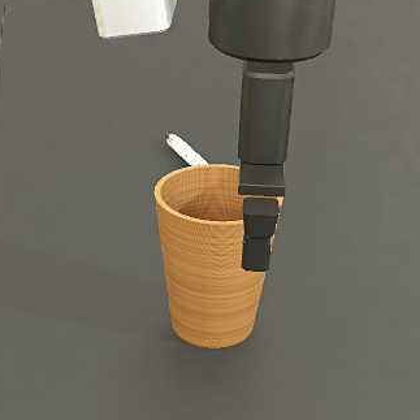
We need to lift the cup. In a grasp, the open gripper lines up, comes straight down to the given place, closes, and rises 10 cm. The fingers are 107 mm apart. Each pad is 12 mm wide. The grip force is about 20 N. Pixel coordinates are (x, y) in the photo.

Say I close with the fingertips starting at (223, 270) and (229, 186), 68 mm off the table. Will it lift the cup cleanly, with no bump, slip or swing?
Yes.
